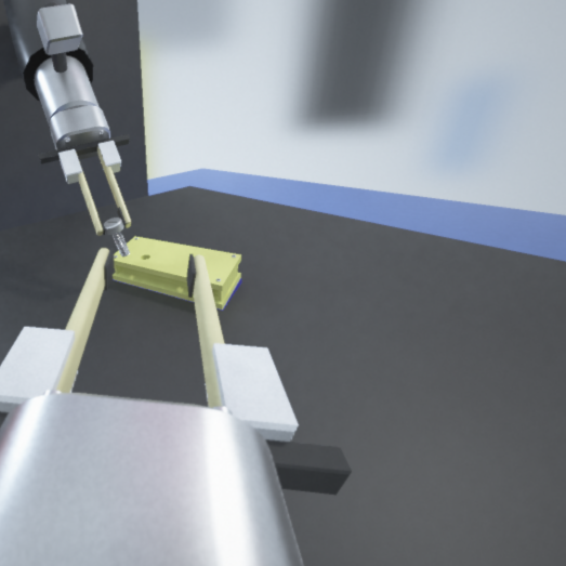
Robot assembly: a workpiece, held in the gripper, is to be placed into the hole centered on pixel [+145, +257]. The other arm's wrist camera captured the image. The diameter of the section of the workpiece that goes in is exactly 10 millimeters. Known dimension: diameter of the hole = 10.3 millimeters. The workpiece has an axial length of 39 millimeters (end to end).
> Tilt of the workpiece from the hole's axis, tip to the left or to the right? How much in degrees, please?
right, 10.1°
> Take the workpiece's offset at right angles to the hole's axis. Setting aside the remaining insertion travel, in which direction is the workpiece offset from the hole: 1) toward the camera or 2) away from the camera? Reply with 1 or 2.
1
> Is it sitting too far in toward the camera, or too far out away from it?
Too far in toward the camera
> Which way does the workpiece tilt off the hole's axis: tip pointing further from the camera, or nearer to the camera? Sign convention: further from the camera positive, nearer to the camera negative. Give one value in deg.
2.2
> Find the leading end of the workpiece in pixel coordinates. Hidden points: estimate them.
[125, 254]
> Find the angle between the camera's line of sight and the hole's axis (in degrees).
58.6°
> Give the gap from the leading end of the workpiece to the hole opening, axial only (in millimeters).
10.4 mm
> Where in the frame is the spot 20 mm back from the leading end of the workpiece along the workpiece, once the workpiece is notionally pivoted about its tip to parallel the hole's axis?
[122, 237]
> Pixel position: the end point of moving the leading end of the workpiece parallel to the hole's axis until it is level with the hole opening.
[127, 262]
